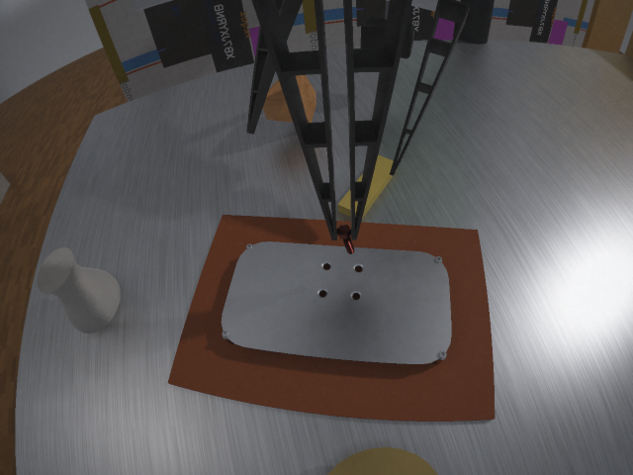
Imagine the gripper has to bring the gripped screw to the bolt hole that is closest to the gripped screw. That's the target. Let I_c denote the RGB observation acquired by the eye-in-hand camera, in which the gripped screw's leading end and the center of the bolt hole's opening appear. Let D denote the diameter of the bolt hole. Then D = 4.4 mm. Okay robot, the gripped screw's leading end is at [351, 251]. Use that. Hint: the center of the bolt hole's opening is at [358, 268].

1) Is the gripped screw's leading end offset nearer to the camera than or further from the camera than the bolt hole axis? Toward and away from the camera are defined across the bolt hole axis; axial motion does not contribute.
nearer
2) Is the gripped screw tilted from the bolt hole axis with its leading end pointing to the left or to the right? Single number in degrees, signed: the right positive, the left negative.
11
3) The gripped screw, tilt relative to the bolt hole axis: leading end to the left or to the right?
right
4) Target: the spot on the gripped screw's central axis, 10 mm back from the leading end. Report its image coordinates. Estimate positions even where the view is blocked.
[347, 240]
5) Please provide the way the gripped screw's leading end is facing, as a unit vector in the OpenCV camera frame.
[0.27, 0.57, 0.78]
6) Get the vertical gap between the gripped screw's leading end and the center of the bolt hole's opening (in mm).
24
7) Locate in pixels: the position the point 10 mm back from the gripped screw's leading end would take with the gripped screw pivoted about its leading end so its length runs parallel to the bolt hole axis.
[351, 240]
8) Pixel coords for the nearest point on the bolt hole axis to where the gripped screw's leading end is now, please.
[359, 245]
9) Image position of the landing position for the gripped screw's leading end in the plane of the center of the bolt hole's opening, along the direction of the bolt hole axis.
[350, 273]
